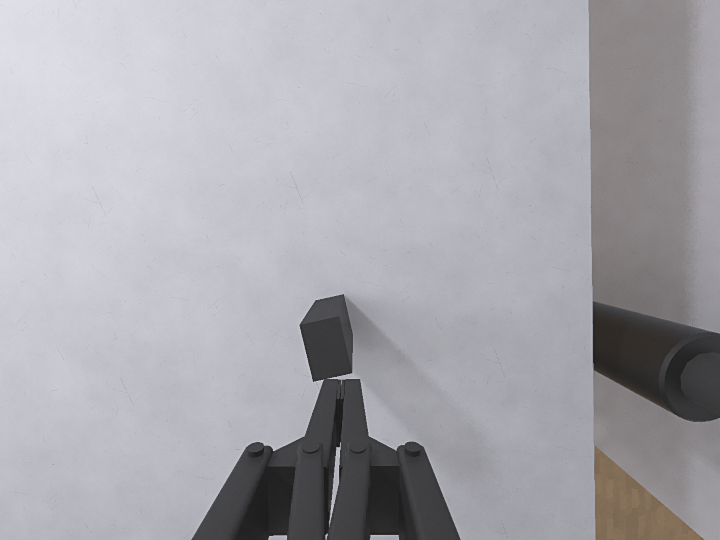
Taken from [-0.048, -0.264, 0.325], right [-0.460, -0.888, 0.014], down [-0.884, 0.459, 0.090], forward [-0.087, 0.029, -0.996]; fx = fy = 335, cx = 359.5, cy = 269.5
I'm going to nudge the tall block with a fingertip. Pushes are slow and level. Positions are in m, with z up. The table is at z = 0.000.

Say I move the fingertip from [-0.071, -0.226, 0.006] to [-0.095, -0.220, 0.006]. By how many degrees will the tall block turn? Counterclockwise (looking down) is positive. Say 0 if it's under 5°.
-13
